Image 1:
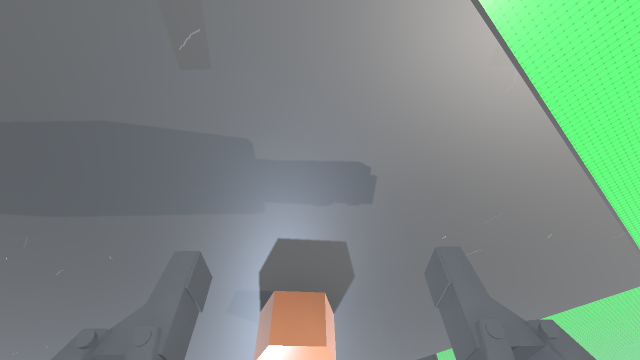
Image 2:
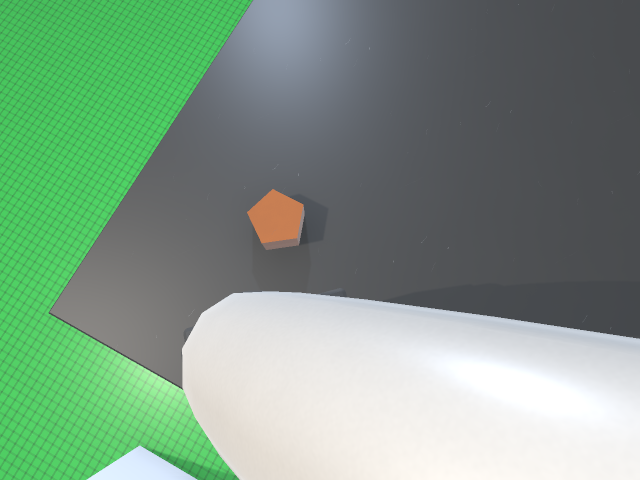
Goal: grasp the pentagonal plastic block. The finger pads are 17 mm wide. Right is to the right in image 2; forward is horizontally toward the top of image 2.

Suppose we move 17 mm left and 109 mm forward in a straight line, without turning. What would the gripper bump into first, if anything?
Nothing
